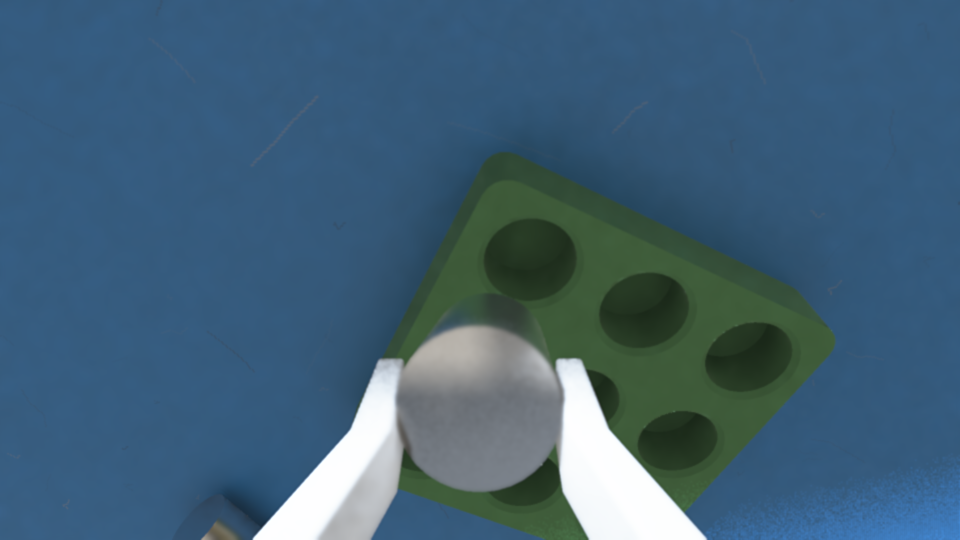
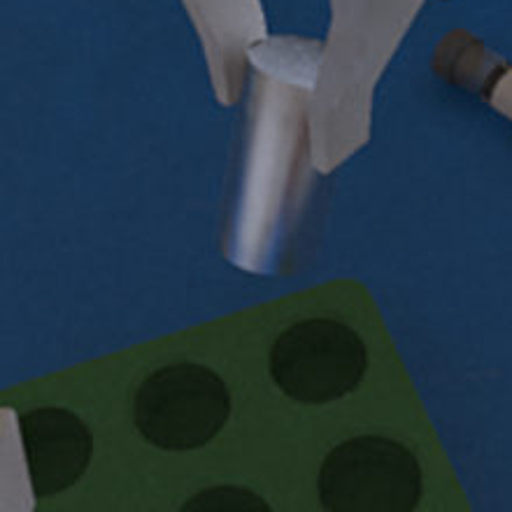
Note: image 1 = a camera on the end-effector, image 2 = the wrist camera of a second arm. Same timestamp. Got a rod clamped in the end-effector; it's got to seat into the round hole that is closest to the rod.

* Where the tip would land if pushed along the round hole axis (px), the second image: (282, 331)
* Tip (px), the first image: (488, 349)
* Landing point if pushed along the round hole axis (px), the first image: (486, 266)

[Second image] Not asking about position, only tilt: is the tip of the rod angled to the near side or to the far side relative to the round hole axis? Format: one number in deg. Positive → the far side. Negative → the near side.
-18

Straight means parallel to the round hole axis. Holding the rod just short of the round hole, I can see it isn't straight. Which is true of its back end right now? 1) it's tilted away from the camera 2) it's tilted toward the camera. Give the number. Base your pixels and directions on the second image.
1
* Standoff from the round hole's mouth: 44.4 mm
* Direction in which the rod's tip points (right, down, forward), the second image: [-0.22, 0.80, 0.55]
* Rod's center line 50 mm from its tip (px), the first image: (478, 404)
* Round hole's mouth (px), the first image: (530, 264)

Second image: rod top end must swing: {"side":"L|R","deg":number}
{"side":"L","deg":17}

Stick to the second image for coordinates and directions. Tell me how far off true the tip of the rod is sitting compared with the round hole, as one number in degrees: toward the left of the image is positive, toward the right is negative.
17°
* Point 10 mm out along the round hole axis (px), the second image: (315, 338)
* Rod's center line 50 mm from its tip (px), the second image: (303, 74)
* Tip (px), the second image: (267, 242)

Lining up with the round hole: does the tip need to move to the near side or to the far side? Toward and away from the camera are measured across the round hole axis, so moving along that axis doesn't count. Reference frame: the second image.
Near side

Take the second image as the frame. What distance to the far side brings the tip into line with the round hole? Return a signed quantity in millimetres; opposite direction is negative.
-10.3
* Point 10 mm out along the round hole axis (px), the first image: (532, 279)
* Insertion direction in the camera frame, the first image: [0.00, -0.48, 0.88]
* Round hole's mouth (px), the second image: (317, 356)
